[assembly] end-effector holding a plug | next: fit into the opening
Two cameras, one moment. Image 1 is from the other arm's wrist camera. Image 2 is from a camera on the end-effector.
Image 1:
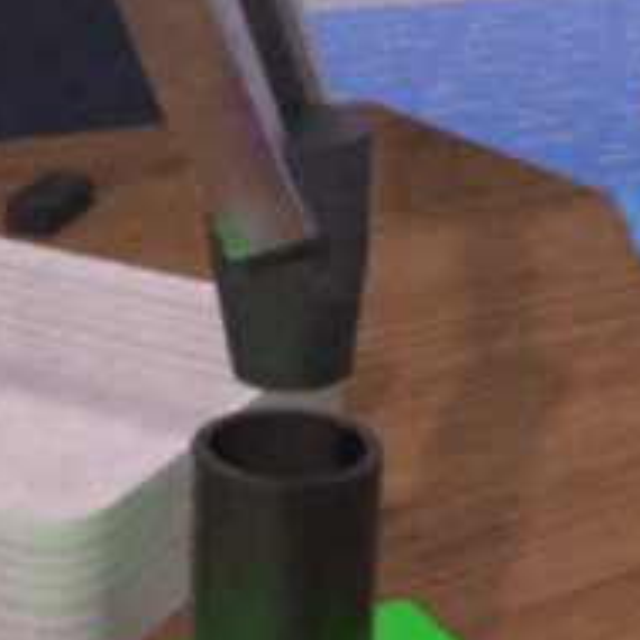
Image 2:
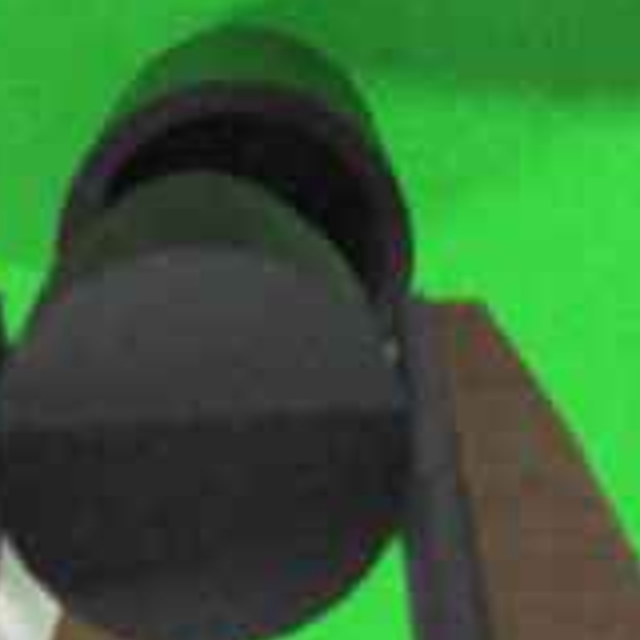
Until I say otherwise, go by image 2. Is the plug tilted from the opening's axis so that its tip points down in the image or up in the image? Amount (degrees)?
Up, 3°
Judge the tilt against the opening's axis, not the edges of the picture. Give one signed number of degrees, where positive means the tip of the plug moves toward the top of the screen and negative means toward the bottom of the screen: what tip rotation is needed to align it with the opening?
-3
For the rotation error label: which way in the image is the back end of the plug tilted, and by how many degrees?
Right, 2°
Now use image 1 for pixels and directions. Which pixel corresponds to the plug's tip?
[292, 368]
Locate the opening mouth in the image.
[287, 444]
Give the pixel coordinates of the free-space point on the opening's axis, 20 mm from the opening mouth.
[292, 320]
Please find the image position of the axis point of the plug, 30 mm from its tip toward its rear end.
[287, 177]
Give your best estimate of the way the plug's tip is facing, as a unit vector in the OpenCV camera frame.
[0.00, 0.98, 0.20]
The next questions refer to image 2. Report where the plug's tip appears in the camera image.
[199, 289]
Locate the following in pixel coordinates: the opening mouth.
[234, 261]
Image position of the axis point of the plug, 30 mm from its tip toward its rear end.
[199, 415]
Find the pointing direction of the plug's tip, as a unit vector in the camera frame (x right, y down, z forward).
[0.00, -0.31, 0.95]
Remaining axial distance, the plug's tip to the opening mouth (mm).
11.4 mm
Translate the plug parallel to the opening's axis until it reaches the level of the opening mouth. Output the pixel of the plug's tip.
[204, 261]
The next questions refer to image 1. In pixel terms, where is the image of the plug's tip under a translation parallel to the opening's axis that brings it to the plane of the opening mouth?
[289, 437]
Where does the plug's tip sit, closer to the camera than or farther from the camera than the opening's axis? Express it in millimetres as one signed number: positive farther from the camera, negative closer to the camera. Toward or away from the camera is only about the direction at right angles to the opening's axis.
+2.4
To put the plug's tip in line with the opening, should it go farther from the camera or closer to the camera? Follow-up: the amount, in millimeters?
Closer, 2.4 mm
